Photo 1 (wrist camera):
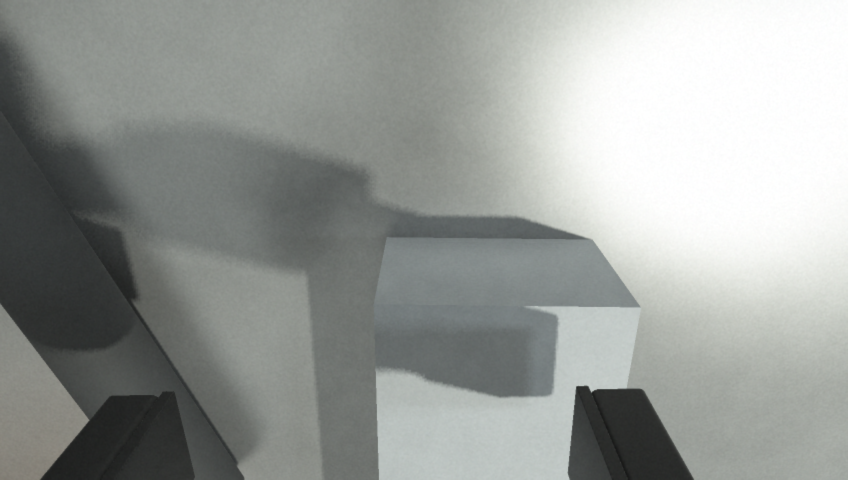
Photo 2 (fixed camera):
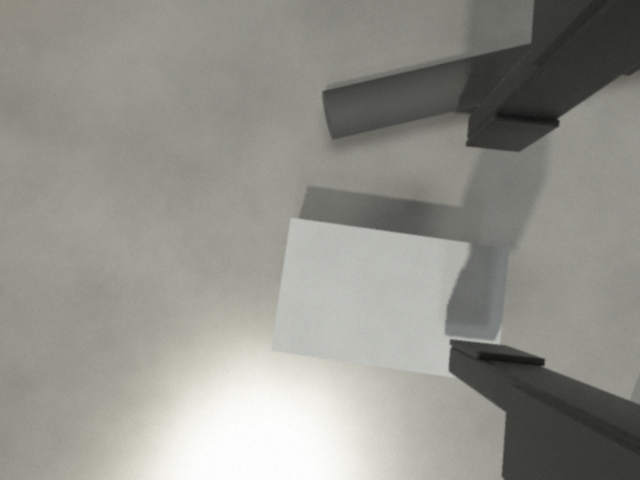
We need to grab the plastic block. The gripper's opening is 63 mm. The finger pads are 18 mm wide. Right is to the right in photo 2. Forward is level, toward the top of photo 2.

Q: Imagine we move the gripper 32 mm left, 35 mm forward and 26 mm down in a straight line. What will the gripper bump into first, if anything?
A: The plastic block
